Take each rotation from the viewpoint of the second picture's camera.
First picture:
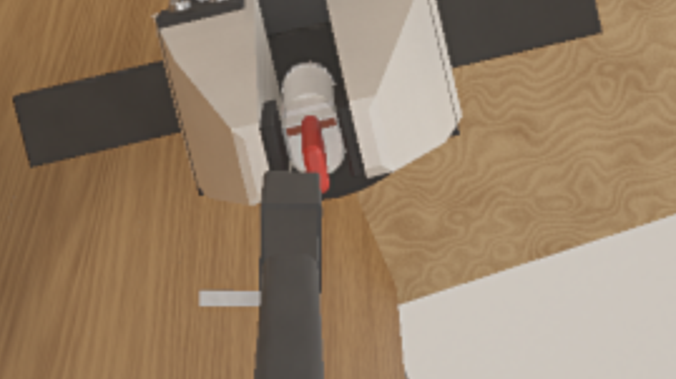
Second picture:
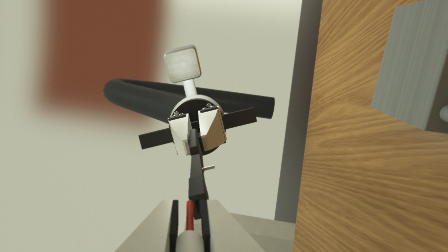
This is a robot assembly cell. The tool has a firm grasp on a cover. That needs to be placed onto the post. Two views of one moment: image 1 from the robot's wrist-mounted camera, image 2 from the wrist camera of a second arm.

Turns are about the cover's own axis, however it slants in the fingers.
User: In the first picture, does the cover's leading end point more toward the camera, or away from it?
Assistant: Away
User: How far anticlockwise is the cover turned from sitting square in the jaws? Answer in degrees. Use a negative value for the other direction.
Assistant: 0.0
